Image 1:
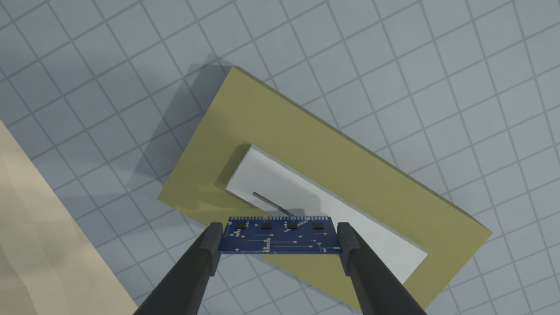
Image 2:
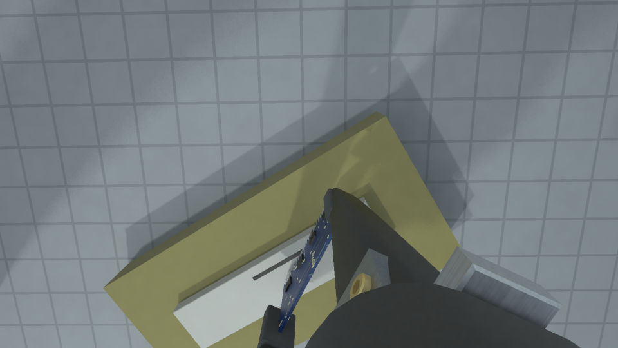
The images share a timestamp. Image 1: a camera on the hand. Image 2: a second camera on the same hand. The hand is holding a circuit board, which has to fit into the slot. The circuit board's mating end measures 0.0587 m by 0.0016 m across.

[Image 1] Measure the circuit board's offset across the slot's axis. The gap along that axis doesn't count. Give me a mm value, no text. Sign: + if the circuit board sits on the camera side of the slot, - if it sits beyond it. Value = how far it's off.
2
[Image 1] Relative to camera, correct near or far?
Far
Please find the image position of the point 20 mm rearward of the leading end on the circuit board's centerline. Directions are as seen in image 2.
(308, 258)
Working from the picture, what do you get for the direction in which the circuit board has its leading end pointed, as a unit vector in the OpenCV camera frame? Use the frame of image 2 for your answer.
[0.00, -0.25, 0.97]
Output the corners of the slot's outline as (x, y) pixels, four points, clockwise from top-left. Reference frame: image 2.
(252, 277), (345, 224), (347, 227), (254, 280)
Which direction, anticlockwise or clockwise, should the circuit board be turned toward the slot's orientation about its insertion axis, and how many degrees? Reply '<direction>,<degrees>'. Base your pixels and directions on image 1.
clockwise,32
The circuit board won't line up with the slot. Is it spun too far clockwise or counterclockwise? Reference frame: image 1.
It's spun 32° too far counterclockwise.
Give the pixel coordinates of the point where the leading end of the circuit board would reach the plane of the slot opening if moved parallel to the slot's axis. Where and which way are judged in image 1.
(279, 216)
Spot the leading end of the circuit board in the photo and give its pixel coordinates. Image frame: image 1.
(280, 217)
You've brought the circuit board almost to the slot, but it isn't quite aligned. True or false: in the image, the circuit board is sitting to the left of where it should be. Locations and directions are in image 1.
True
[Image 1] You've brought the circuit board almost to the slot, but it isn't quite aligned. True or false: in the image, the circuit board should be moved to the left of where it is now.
False
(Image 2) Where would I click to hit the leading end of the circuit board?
(308, 240)
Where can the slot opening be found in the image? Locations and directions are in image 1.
(296, 218)
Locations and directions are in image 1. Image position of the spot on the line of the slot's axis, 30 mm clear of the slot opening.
(299, 244)
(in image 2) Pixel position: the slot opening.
(299, 253)
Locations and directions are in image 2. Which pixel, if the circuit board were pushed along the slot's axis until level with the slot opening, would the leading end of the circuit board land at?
(308, 238)
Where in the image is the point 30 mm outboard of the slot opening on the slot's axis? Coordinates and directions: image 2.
(296, 282)
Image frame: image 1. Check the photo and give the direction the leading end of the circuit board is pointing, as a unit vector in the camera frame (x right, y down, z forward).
[0.00, -0.25, 0.97]
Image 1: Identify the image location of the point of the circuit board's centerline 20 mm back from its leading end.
(280, 234)
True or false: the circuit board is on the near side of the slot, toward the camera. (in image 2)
True
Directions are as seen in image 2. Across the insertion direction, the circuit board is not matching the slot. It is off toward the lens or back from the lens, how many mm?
Toward the lens, 9 mm.
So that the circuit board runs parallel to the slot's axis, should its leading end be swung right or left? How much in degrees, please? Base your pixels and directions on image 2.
1° right
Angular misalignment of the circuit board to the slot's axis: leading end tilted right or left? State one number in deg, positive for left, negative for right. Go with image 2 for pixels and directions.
1
